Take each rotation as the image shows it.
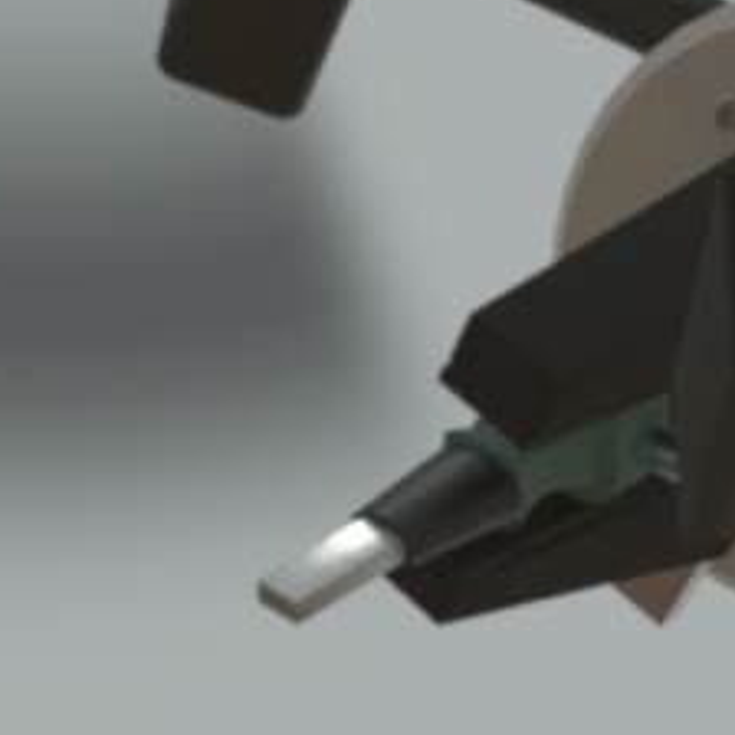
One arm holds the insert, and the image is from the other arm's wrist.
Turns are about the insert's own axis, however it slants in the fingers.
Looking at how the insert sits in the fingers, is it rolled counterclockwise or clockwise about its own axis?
counterclockwise
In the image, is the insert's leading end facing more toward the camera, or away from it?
toward
